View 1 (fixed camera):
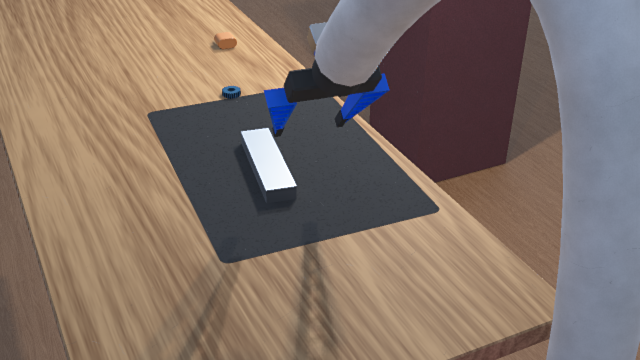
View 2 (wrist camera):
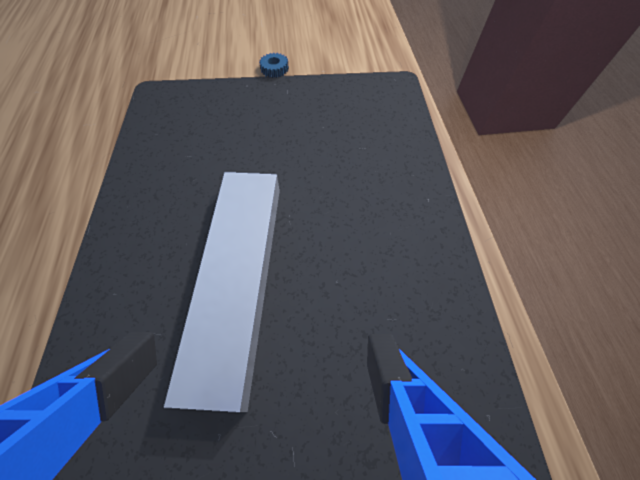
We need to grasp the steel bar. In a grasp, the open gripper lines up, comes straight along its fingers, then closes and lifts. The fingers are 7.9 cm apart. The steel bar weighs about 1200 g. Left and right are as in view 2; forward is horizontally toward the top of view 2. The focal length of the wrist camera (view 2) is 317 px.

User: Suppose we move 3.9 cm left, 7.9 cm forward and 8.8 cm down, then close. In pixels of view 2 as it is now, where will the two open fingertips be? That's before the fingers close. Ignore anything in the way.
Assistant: (184, 259) and (291, 259)

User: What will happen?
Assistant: It's held firmly, and lifts cleanly.
